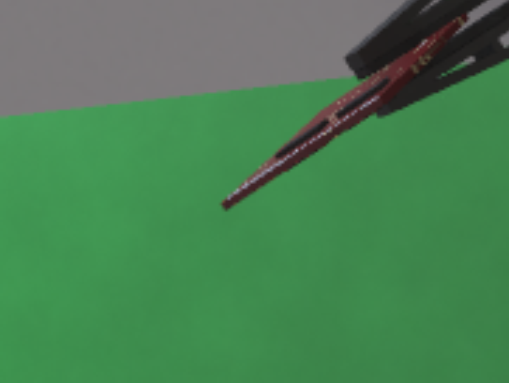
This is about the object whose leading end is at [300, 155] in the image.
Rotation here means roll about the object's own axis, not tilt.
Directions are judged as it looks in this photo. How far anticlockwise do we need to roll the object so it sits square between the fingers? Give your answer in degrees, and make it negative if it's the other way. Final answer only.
-6

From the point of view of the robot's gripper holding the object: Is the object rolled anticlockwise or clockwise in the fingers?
Clockwise
